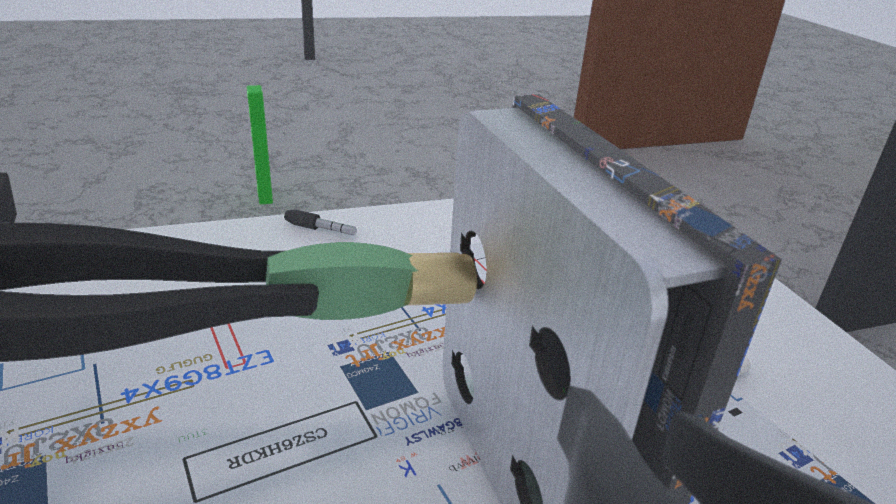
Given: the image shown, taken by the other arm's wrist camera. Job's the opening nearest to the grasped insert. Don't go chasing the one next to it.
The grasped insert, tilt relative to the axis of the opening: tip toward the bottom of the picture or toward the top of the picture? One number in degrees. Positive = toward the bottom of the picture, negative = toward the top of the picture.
7.4

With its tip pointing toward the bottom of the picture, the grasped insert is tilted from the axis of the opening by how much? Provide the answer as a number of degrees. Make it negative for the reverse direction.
7.4

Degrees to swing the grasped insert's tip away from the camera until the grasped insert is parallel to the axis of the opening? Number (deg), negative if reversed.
-2.2

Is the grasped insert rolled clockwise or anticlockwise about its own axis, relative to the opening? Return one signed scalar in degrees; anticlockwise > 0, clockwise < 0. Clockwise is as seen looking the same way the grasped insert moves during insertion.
-10.7

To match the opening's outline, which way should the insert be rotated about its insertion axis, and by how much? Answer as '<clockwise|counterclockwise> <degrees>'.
counterclockwise 10.7

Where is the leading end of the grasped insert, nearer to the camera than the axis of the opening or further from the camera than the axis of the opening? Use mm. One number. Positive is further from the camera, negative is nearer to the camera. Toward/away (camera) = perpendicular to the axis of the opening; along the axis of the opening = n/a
6

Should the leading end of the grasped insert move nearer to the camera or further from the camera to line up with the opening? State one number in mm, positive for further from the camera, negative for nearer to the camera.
-6

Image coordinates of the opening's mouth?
(474, 259)

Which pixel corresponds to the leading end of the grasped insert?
(467, 278)

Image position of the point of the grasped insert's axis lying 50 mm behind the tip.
(344, 281)

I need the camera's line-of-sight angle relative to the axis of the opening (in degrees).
68.8°

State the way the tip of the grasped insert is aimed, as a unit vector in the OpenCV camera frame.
[0.93, -0.01, 0.36]

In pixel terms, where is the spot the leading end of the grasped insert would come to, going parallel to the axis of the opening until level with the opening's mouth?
(471, 278)

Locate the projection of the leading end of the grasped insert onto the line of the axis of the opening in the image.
(470, 260)
